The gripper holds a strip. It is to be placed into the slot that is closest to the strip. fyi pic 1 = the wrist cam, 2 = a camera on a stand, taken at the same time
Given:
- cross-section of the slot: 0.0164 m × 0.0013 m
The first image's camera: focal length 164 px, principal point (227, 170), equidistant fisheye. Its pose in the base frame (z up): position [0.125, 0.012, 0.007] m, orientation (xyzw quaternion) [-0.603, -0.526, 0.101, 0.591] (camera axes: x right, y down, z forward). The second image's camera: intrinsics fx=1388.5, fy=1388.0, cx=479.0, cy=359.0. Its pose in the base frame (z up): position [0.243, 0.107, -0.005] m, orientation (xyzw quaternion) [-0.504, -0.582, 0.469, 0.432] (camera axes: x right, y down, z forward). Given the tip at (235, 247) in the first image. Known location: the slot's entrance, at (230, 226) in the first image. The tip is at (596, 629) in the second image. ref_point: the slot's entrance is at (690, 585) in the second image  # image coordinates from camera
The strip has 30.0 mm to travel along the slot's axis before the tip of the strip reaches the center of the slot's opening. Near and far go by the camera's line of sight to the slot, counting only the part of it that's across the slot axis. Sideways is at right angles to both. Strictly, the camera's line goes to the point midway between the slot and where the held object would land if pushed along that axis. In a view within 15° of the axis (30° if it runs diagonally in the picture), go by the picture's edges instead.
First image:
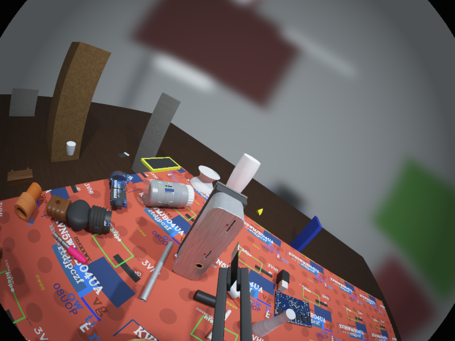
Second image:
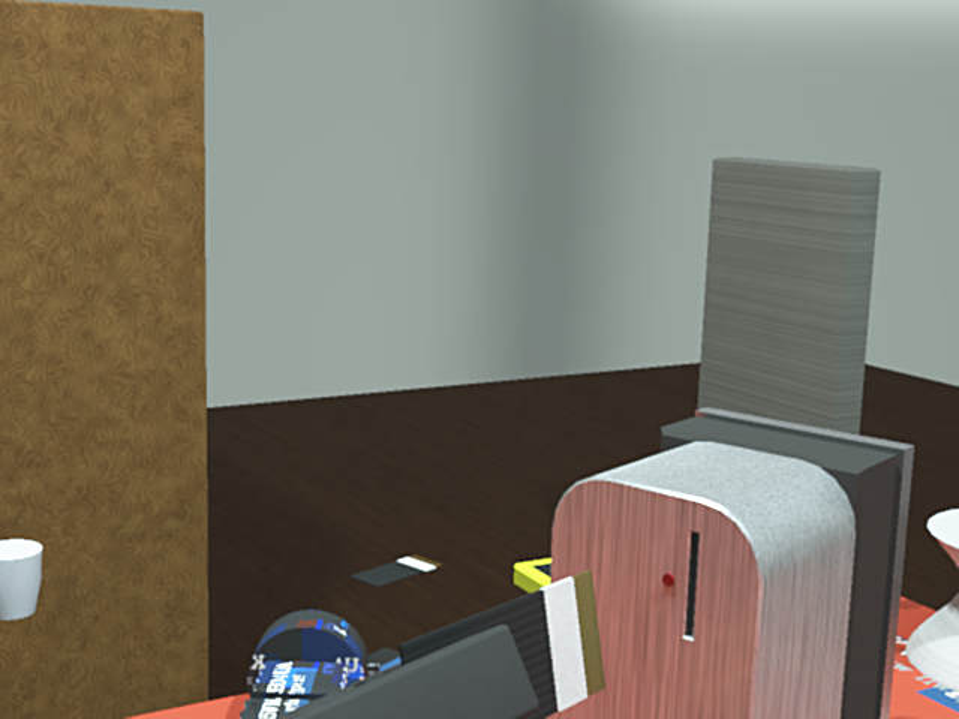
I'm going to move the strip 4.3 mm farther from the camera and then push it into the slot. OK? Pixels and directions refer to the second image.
Not yet. Twist the strip 11° clockwise, as seen from its rear end. Then make that move, and push it straight in.
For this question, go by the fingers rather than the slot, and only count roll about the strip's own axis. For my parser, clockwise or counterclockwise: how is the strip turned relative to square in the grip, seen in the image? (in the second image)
clockwise
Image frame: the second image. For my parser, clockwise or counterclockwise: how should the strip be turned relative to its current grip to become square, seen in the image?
counterclockwise
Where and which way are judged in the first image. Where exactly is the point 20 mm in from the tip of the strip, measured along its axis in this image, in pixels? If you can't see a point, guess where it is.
(234, 266)
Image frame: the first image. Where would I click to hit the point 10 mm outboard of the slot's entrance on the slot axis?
(230, 233)
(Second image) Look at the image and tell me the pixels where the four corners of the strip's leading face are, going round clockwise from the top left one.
(587, 570), (591, 570), (605, 687), (601, 687)
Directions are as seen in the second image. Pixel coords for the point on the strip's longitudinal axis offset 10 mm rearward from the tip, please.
(549, 650)
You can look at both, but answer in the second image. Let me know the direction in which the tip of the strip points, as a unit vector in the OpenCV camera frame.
[0.66, -0.12, 0.74]
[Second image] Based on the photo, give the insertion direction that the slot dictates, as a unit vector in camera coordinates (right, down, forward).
[0.63, -0.13, 0.77]
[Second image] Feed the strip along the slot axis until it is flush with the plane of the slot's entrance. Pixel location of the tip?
(711, 573)
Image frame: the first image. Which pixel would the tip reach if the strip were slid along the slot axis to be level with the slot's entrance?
(235, 225)
